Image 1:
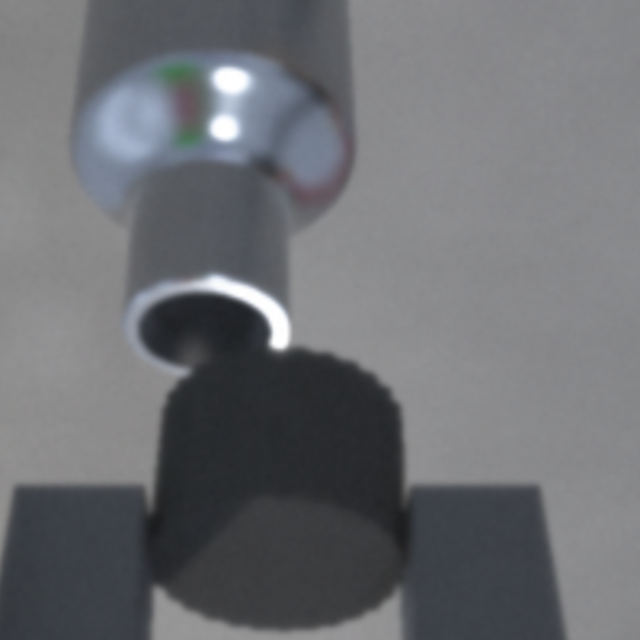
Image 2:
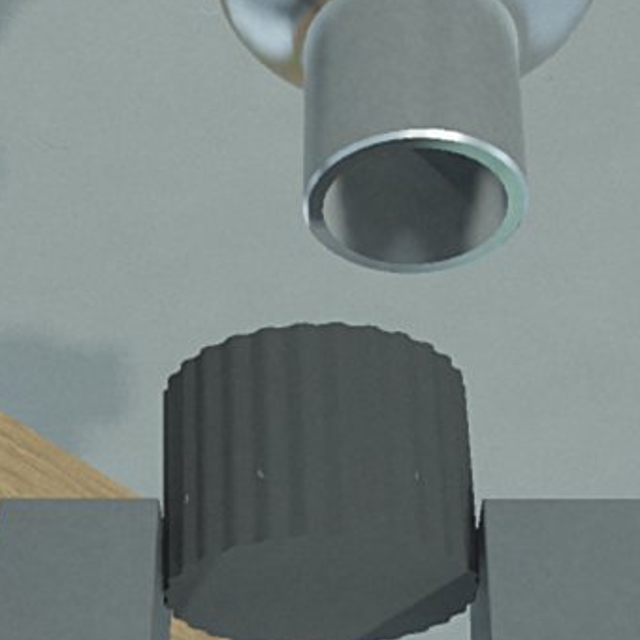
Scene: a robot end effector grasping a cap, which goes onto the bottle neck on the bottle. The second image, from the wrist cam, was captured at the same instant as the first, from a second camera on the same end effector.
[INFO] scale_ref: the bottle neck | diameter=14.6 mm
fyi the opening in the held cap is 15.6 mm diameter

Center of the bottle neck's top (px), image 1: [206, 332]
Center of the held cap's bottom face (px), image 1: [282, 423]
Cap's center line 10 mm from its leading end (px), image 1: [277, 529]
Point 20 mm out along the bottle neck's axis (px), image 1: [199, 537]
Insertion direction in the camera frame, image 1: [0.02, -0.87, 0.50]
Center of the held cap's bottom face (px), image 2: [313, 398]
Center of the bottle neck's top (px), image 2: [415, 209]
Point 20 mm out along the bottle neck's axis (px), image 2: [424, 478]
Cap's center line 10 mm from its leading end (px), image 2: [319, 543]
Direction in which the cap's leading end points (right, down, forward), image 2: [-0.02, -0.91, 0.41]
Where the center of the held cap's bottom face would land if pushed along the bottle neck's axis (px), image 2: [314, 246]
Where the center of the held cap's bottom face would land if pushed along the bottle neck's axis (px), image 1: [282, 304]

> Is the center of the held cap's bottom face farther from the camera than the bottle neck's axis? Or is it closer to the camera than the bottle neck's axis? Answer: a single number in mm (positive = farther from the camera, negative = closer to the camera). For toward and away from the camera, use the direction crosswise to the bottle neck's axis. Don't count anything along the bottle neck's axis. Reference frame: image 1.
-4

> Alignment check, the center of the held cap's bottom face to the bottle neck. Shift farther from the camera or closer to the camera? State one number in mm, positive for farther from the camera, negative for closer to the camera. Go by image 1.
4

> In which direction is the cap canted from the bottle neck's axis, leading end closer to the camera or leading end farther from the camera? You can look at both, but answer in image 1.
Farther

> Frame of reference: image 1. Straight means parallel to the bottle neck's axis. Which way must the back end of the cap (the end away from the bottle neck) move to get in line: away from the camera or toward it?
Away from the camera
